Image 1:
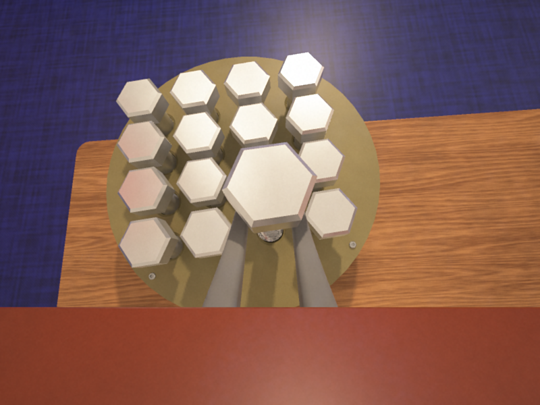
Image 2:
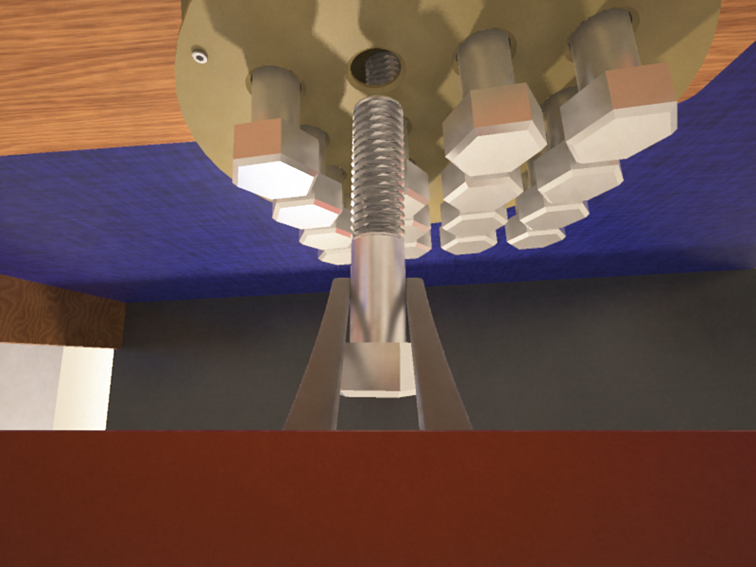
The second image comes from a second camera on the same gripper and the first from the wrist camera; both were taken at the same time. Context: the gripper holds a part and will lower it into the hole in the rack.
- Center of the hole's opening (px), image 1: x=271, y=230
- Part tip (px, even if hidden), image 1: x=269, y=228
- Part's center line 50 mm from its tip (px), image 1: x=269, y=214
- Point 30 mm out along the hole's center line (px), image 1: x=269, y=224
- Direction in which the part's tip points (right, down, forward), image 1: [0.00, 0.26, 0.97]
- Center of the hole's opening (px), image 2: x=375, y=72
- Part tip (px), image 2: x=378, y=110
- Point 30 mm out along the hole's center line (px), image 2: x=379, y=138
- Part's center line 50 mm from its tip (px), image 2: x=378, y=233
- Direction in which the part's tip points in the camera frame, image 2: [0.00, -0.98, 0.19]
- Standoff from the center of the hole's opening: 19 mm
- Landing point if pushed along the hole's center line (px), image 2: x=375, y=70
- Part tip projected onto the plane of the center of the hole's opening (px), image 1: x=271, y=231

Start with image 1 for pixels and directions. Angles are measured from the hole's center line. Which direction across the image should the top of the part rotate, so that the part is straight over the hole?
Left

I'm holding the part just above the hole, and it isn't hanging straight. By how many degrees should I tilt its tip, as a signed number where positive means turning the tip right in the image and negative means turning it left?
3°

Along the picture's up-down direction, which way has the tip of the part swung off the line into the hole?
Downward

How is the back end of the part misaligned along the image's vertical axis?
Tilted up

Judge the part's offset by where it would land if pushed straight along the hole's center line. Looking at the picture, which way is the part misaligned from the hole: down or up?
Down
